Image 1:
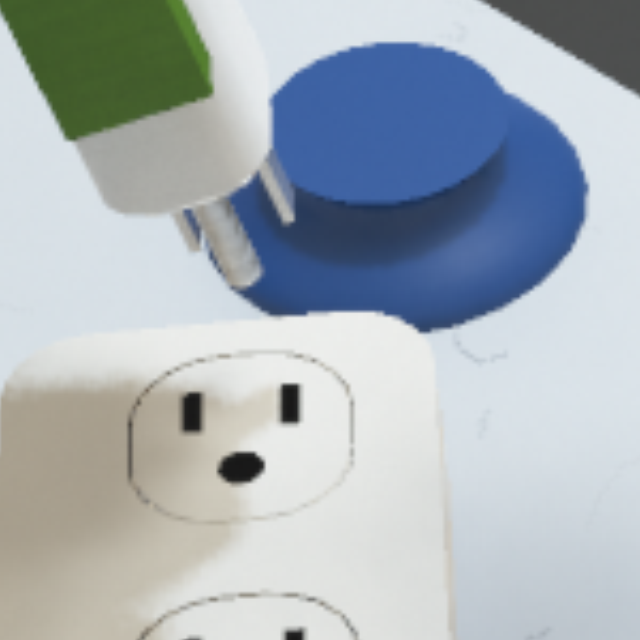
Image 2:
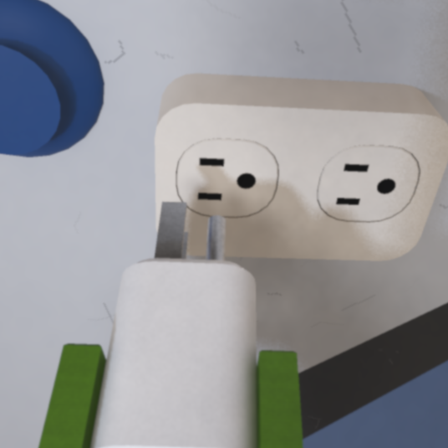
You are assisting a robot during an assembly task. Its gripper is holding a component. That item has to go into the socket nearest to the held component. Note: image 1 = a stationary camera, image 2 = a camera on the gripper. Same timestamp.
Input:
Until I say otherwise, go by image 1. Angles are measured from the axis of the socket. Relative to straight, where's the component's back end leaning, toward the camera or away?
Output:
It's leaning away from the camera.
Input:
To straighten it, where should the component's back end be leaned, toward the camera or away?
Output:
It should be leaned toward the camera.
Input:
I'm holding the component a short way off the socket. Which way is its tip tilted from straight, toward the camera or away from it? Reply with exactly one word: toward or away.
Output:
toward
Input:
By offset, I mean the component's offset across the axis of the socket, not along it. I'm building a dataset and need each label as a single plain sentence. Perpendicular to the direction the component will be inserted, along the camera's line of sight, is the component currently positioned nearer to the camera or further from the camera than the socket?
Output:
It is positioned further from the camera.
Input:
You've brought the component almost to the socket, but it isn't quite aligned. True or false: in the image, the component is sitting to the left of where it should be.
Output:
False
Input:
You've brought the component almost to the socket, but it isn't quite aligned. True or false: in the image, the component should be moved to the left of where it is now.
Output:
True
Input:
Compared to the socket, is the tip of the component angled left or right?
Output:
Right.
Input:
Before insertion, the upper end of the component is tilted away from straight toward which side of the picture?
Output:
Left
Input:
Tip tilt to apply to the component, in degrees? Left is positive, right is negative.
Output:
+14°
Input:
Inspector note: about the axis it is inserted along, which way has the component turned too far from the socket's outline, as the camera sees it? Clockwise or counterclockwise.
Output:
counterclockwise
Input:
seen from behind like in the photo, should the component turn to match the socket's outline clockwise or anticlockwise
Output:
clockwise
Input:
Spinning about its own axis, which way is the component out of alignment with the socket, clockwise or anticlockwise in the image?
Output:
It's out anticlockwise.
